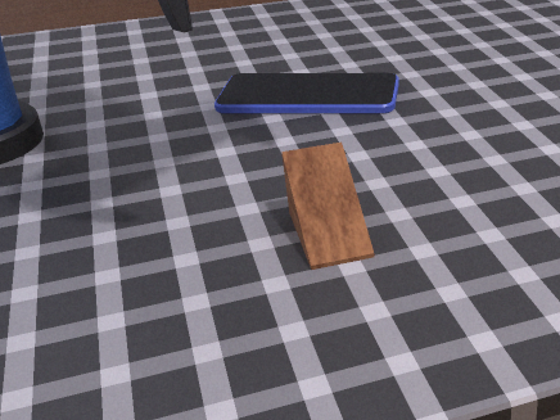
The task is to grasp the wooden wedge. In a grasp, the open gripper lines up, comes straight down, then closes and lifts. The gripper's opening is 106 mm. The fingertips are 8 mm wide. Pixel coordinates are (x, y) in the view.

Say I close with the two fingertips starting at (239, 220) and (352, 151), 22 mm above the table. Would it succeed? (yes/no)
no
